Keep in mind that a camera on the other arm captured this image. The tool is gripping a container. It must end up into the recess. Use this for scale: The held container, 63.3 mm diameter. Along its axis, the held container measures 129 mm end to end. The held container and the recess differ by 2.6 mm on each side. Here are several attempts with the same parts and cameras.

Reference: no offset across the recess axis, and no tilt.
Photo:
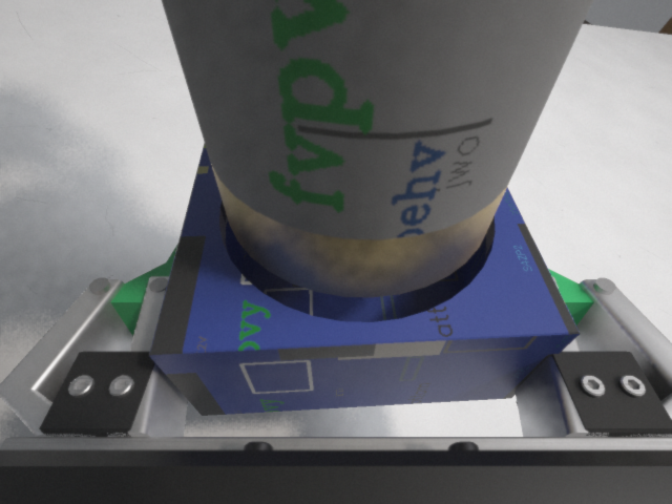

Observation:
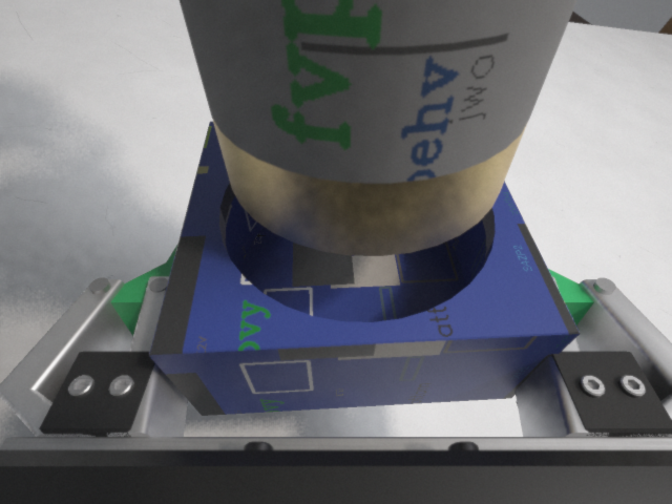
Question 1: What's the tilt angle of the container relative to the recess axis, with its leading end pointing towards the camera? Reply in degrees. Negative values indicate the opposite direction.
2
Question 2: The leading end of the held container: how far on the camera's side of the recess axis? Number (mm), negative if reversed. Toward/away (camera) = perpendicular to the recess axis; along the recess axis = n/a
-4.0
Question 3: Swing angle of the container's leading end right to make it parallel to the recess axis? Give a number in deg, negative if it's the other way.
-1
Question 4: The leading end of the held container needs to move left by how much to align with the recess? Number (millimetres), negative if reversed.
1.0
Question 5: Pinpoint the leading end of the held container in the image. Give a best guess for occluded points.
[363, 160]
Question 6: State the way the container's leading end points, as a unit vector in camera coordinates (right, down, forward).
[0.01, 0.65, 0.76]

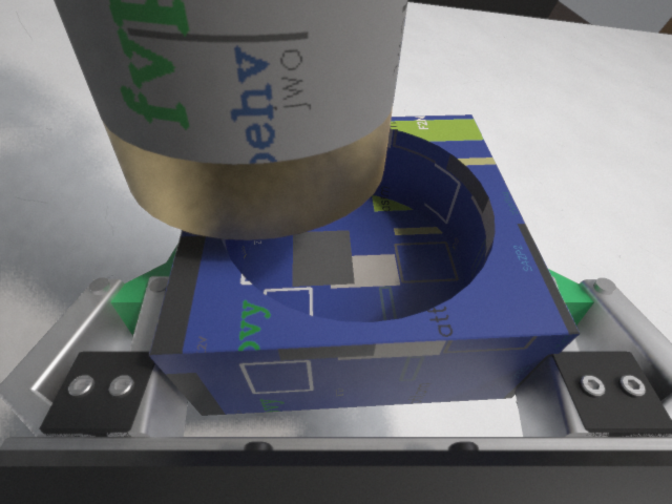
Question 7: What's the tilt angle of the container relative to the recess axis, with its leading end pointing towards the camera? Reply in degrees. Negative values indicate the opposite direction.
7
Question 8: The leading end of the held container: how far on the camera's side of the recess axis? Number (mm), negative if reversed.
-11.6
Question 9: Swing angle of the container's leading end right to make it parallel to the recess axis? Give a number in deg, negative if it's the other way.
2
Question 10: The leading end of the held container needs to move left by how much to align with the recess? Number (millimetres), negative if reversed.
-23.7
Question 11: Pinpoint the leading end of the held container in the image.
[261, 163]
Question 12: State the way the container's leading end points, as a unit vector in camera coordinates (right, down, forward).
[-0.04, 0.72, 0.69]

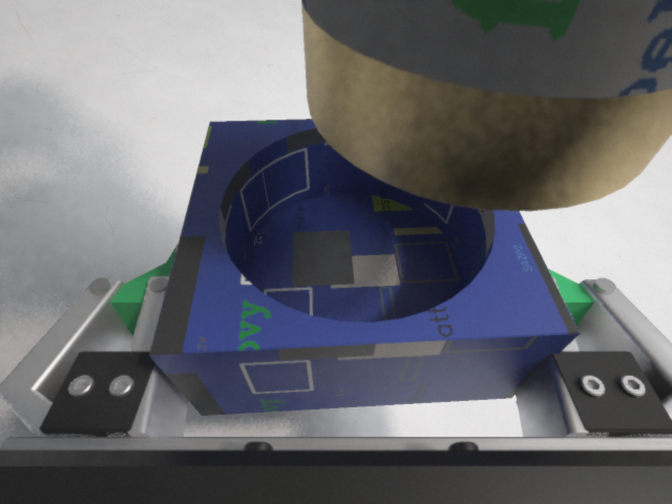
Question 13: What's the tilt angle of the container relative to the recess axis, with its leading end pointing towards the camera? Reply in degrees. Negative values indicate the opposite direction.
0
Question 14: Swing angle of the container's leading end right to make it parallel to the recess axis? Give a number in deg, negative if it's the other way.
0
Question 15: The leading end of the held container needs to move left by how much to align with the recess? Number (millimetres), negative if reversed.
20.5
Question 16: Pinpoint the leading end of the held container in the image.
[468, 103]
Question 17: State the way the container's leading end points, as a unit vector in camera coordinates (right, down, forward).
[-0.01, 0.63, 0.78]

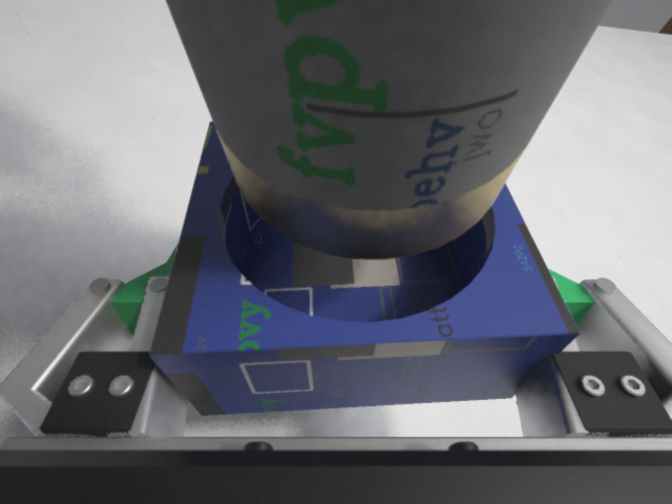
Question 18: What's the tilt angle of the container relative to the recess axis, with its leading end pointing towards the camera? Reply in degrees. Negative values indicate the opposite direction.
-11
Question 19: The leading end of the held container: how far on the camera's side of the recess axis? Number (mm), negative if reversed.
-6.0
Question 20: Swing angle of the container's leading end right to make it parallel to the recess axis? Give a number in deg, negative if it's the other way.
0
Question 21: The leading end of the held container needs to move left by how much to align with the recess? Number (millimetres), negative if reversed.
1.6
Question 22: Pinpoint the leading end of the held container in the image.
[367, 144]
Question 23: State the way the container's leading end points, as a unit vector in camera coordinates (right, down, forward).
[0.02, 0.47, 0.88]

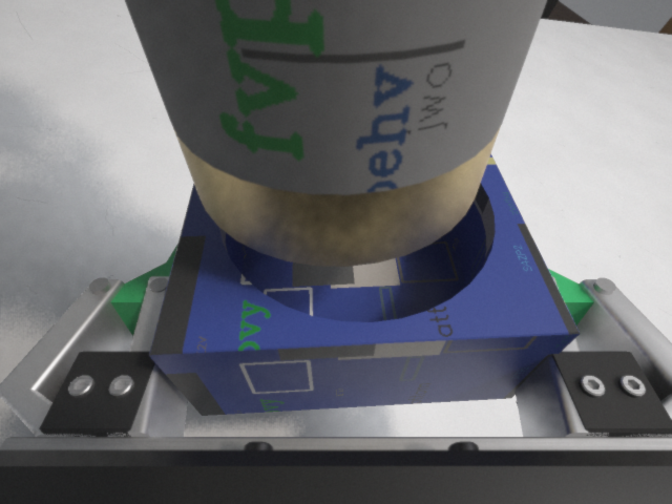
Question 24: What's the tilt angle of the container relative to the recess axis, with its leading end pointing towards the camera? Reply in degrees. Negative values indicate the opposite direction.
0
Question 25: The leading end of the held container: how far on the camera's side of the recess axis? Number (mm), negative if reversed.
-0.8
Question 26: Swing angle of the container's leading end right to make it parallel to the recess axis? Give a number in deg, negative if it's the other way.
-1
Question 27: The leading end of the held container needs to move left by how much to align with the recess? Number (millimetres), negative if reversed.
-5.1
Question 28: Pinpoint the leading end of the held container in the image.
[337, 163]
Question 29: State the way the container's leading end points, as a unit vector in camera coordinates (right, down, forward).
[0.01, 0.63, 0.77]

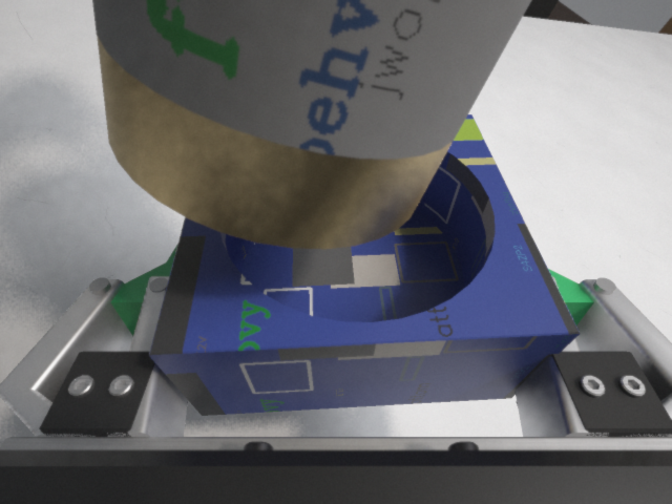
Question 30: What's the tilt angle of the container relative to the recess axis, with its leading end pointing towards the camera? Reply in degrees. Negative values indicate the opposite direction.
6
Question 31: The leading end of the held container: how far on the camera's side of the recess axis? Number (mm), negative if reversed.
1.8
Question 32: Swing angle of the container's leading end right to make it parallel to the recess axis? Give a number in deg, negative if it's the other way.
17
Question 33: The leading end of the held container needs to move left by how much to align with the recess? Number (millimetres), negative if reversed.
-17.7
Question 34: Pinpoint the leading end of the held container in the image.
[278, 149]
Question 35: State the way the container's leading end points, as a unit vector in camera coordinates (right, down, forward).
[-0.29, 0.69, 0.66]

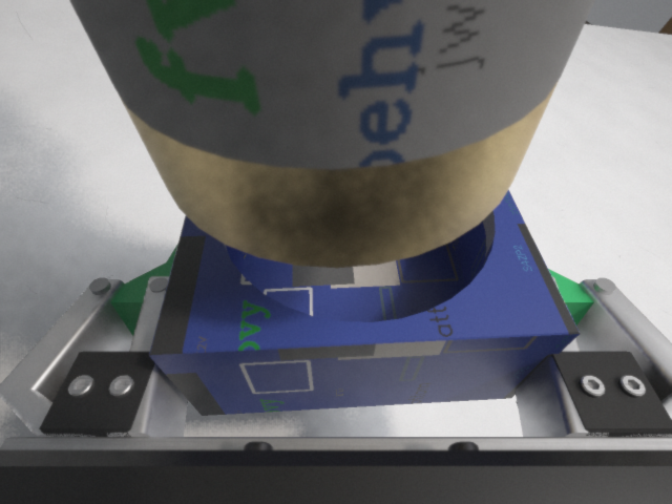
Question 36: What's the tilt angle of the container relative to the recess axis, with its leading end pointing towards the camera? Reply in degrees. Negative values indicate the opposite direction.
-2
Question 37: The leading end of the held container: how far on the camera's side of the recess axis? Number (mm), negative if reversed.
9.5
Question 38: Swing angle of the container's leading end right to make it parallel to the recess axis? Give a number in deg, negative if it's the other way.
-2
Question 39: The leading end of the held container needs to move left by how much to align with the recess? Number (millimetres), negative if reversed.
-4.5
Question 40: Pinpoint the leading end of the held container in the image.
[338, 134]
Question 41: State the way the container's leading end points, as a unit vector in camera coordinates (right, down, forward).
[0.03, 0.60, 0.80]
